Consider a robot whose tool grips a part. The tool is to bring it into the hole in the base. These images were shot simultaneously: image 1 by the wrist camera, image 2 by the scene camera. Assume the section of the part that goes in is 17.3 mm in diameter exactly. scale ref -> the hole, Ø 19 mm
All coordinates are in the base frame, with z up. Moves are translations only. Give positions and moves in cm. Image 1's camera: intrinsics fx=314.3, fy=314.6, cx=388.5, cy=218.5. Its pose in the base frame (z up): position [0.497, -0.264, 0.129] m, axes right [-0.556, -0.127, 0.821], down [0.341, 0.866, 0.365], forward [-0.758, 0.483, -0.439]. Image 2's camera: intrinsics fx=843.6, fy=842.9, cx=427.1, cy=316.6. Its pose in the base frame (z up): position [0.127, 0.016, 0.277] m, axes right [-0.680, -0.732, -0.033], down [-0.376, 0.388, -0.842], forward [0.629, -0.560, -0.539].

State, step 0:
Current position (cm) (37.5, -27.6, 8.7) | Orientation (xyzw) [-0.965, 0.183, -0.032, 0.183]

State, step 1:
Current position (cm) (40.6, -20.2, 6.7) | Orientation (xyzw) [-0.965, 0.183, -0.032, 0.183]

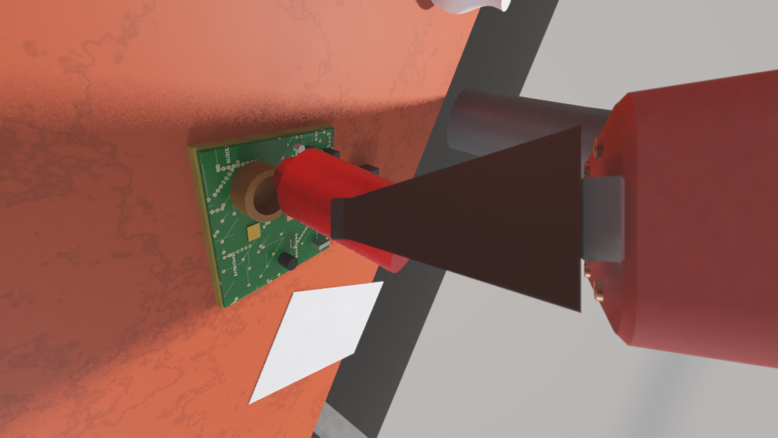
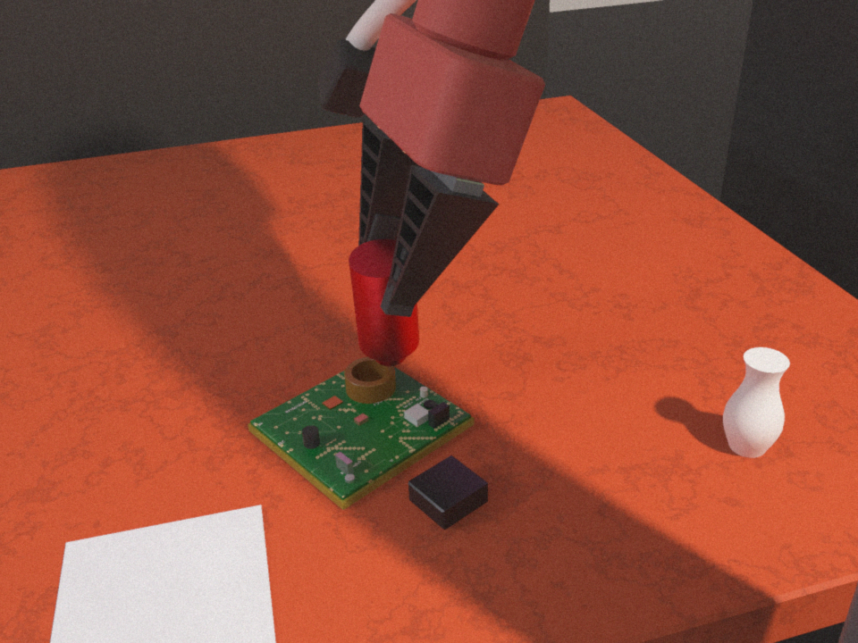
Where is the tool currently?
(40.6, -20.2, 6.7)
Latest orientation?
[-0.965, 0.183, -0.032, 0.183]
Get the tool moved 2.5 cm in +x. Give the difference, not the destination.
(2.5, 0.0, 0.0)
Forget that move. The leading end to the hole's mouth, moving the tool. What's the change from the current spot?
(0.4, 1.1, -0.6)
